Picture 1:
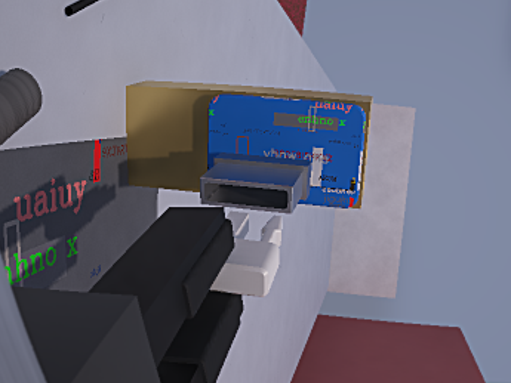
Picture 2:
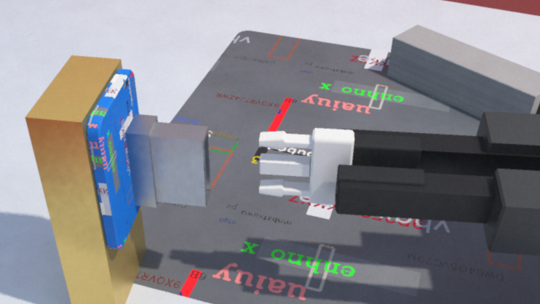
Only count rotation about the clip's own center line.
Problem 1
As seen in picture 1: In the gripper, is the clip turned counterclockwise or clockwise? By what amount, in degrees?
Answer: 7 degrees clockwise
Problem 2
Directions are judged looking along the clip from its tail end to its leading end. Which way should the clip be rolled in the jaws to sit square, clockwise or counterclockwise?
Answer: Counterclockwise
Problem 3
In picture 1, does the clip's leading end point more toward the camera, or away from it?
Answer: Away
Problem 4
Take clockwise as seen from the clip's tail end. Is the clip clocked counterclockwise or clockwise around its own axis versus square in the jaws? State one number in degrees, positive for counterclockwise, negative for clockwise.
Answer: -7
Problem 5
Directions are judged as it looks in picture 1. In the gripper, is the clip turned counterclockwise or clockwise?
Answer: Clockwise
